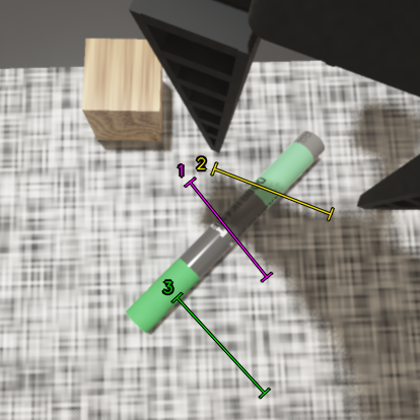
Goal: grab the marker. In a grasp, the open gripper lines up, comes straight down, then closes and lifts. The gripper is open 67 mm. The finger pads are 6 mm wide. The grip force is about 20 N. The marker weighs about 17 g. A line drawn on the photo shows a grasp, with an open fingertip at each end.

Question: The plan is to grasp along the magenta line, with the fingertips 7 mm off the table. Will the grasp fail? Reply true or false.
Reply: false
